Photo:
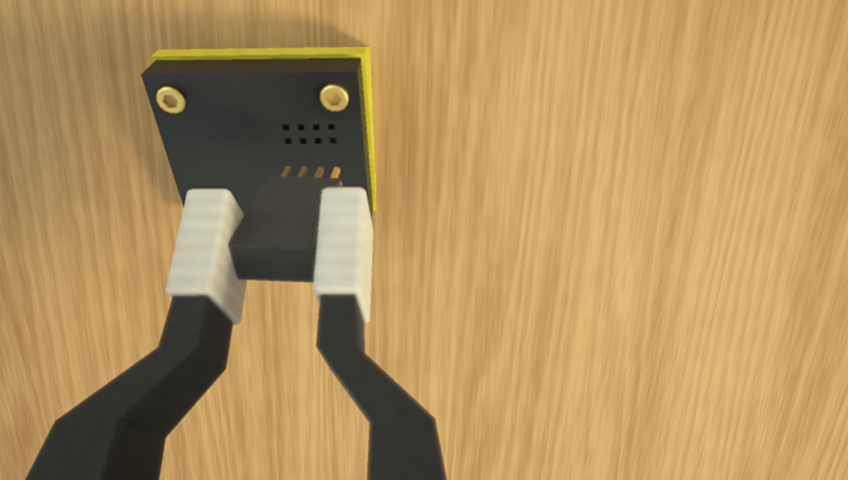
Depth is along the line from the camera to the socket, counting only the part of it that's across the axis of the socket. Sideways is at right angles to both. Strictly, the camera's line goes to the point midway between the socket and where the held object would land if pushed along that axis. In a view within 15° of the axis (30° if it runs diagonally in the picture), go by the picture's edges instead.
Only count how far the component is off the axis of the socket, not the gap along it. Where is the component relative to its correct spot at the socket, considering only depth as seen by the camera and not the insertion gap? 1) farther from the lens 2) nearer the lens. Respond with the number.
1
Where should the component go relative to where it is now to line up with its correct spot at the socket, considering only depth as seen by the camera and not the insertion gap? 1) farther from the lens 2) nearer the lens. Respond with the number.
2
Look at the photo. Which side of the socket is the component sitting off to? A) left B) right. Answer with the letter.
B
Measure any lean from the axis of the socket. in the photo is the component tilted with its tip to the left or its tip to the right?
right
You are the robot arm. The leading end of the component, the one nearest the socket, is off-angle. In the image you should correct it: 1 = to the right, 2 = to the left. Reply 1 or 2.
2
